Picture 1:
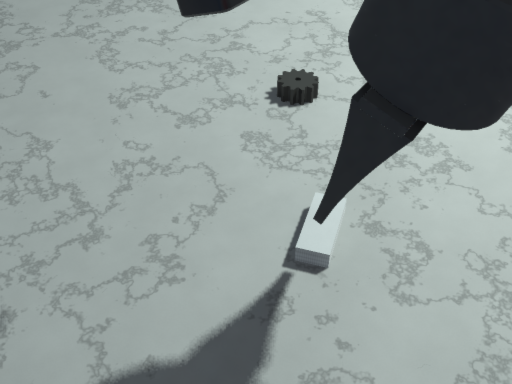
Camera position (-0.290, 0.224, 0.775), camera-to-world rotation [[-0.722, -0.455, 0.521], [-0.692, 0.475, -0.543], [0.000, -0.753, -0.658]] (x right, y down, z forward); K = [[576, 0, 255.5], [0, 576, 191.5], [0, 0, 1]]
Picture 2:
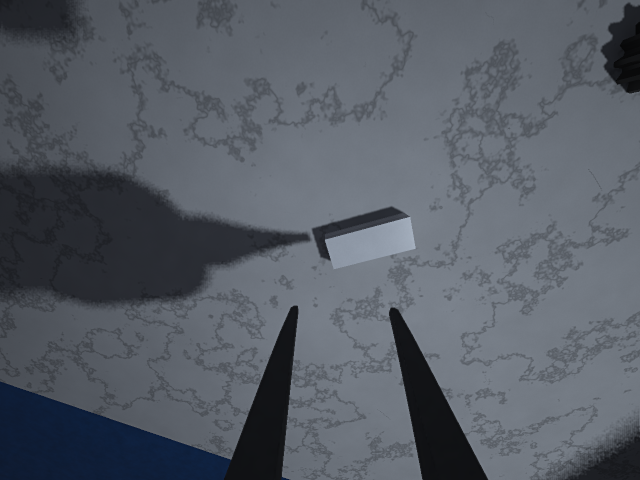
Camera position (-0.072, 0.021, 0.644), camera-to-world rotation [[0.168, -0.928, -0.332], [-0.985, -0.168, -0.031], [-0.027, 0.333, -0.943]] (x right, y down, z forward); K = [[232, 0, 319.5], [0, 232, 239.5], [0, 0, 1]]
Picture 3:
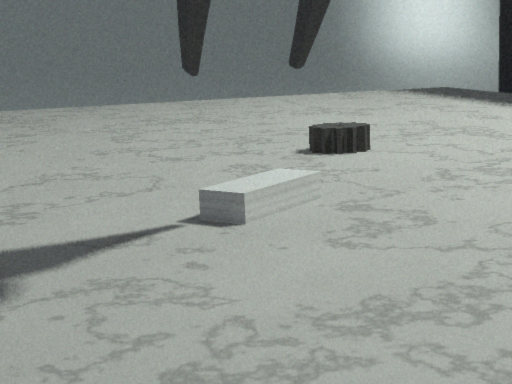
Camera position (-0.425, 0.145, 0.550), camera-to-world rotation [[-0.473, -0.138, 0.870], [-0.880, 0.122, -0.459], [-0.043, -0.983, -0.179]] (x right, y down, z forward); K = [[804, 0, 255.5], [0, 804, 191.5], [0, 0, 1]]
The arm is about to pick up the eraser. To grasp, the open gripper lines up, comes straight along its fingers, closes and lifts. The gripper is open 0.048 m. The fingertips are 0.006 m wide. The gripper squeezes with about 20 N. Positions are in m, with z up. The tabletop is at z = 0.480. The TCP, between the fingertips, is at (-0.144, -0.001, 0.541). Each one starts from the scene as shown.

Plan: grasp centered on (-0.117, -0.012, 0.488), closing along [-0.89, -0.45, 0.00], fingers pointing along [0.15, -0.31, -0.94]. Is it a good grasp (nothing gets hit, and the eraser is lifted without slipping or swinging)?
Yes.

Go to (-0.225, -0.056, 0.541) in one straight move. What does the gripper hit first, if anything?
Nothing

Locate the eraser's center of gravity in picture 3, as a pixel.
(263, 194)

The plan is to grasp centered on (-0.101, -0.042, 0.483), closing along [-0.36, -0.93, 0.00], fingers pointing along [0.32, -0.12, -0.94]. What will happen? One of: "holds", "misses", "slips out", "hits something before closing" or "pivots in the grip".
slips out

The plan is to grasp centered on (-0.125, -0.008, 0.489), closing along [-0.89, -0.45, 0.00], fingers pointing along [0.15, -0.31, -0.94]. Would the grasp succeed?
Yes

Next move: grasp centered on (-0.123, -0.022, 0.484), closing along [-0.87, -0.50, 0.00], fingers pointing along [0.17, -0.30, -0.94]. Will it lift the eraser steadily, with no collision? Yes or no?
Yes

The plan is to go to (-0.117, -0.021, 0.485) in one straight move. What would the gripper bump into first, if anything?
The eraser

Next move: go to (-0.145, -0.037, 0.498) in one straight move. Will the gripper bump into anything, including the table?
No.

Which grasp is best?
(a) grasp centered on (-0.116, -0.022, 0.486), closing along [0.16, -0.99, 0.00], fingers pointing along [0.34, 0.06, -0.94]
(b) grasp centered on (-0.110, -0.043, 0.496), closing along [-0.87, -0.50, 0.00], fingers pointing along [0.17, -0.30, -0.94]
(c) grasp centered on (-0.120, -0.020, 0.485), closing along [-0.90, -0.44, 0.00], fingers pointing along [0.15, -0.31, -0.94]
(c)

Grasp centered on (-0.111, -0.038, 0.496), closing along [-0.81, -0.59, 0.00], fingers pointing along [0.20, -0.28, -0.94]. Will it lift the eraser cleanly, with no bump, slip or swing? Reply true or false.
false

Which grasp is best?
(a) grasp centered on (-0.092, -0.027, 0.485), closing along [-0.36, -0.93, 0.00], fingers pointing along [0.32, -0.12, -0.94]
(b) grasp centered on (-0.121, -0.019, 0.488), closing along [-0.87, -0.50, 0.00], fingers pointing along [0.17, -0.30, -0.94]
(b)

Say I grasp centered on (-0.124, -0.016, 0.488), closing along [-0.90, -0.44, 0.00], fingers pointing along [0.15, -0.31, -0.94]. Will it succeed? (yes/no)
yes
